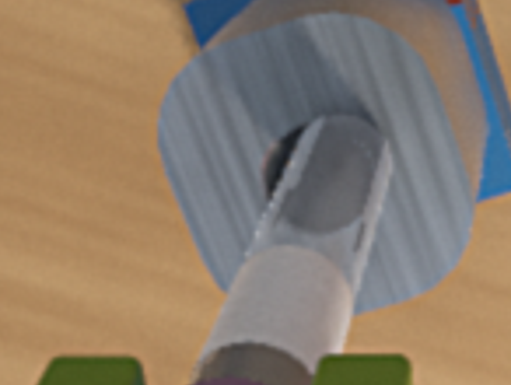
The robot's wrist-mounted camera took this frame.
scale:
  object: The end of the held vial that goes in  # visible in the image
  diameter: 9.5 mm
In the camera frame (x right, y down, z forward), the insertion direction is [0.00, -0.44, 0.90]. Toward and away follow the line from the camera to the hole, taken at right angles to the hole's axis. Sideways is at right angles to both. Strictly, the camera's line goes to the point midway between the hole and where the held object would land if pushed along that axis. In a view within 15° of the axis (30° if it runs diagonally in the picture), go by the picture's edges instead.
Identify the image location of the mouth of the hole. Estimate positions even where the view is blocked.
(318, 180)

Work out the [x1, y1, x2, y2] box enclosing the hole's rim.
[263, 126, 373, 233]

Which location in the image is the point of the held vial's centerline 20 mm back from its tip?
(317, 232)

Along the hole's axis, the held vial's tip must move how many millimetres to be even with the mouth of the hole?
0 mm

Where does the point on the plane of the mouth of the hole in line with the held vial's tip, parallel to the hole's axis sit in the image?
(345, 156)

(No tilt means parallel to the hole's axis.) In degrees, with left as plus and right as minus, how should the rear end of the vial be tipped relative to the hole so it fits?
+2°

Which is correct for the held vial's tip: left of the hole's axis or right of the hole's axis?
Right

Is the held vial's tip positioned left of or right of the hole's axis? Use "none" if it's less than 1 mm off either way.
Right

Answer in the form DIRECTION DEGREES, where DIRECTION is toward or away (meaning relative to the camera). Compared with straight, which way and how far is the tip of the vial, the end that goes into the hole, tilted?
toward 4

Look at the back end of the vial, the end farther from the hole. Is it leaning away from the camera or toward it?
Away

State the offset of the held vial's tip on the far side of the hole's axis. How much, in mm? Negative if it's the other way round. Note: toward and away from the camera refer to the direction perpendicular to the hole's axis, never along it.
-4
